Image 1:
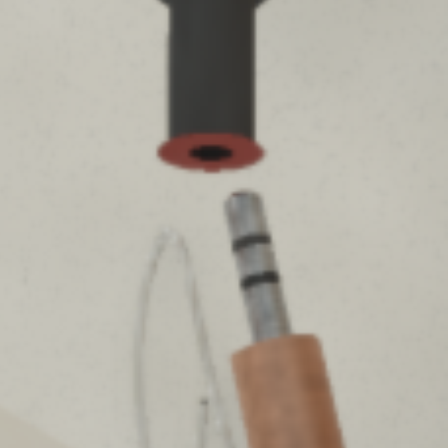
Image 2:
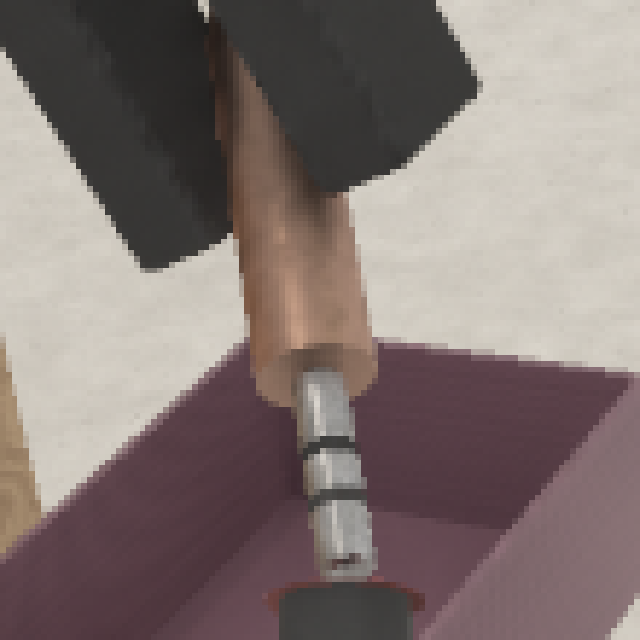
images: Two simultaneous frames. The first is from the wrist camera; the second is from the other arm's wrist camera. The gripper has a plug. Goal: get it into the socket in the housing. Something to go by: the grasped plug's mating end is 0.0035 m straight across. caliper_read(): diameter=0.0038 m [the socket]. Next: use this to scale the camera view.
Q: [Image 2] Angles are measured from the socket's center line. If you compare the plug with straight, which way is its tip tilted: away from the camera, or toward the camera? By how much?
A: Toward the camera, 9 degrees
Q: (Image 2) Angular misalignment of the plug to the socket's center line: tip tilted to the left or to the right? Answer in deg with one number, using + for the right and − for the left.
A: 8
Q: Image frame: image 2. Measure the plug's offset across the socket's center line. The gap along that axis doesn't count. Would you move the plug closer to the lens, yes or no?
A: Yes
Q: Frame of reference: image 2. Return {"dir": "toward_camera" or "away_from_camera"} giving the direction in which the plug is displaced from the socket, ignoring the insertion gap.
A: {"dir": "away_from_camera"}
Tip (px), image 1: (241, 195)
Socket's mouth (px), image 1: (211, 152)
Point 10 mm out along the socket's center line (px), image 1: (210, 264)
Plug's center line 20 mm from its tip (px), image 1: (290, 418)
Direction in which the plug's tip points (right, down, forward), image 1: [-0.21, -0.92, 0.33]
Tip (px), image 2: (348, 574)
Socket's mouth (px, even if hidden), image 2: (345, 602)
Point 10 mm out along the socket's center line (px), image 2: (345, 442)
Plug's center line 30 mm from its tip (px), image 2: (283, 170)
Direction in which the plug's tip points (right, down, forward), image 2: [0.14, 0.88, -0.45]
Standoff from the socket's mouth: 2.9 mm
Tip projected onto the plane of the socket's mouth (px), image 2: (348, 620)
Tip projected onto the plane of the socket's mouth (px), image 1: (241, 164)
